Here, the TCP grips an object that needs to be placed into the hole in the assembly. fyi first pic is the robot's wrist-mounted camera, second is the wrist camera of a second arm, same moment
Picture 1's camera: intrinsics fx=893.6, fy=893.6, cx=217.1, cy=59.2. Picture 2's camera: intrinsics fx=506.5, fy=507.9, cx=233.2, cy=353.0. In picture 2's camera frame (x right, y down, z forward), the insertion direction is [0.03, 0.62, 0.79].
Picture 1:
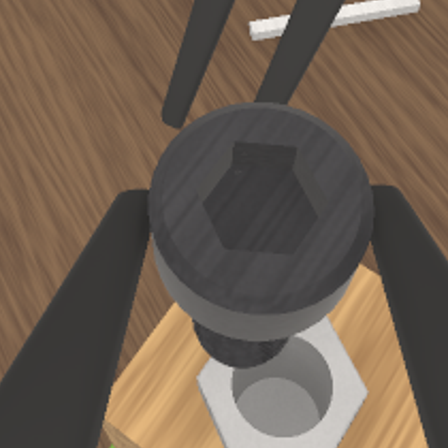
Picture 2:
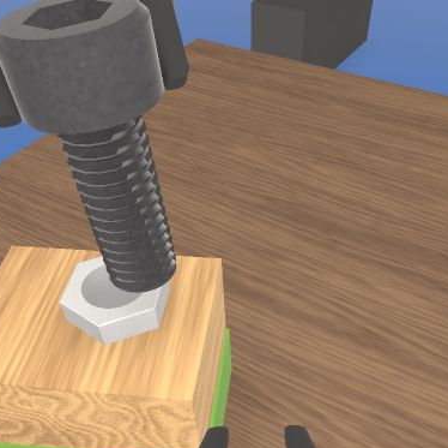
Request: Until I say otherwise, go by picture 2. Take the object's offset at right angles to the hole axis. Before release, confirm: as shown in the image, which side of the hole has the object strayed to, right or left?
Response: Right
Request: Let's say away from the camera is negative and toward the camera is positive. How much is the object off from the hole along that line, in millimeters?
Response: +8.3 mm
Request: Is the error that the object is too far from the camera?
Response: No
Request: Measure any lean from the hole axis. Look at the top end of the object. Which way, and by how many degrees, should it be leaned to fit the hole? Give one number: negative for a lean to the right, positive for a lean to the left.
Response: -3°
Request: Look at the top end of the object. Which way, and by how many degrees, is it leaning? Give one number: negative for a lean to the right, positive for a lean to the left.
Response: +3°
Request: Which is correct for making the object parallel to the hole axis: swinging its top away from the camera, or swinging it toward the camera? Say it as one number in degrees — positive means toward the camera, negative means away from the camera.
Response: 3
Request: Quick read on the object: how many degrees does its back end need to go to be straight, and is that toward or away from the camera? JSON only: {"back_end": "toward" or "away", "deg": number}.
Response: {"back_end": "toward", "deg": 3}
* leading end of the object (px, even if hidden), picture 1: (242, 318)
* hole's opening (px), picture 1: (282, 384)
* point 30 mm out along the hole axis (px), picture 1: (289, 338)
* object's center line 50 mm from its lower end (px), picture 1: (256, 232)
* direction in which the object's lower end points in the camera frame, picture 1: [-0.02, 0.51, 0.86]
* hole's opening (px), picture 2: (113, 284)
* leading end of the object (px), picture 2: (144, 271)
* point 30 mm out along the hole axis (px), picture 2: (89, 202)
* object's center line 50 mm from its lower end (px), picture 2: (90, 90)
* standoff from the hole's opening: 9.9 mm
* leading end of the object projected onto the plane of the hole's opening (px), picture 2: (149, 295)
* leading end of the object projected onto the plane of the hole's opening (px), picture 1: (241, 334)
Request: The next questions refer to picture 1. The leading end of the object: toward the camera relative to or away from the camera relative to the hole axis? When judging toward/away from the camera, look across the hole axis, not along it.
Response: away
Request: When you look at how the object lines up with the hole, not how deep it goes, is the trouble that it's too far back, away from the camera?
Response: Yes
